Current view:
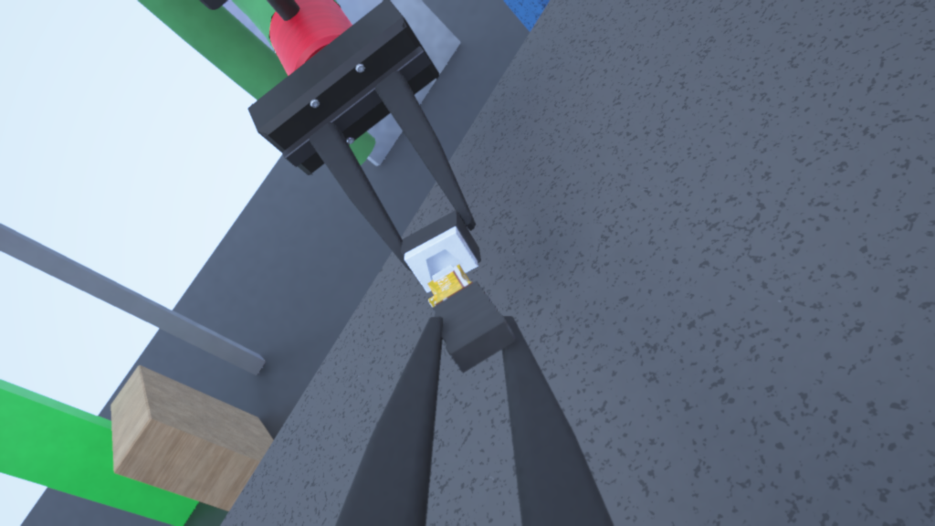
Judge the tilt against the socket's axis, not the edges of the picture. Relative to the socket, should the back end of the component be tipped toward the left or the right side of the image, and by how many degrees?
Toward the left side, 7 degrees

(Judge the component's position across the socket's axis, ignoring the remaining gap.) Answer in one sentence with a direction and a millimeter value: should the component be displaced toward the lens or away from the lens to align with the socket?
It should be displaced 4.8 mm away from the lens.

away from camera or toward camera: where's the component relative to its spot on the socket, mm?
toward camera, 4.8 mm

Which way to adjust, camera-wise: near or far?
Far.

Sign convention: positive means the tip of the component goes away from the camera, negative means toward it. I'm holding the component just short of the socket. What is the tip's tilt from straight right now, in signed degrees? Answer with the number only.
13

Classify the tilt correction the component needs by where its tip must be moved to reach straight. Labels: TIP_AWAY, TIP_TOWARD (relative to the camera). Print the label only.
TIP_TOWARD

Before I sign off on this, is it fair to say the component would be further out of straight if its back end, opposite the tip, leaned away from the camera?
No

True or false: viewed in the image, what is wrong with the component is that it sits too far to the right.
True
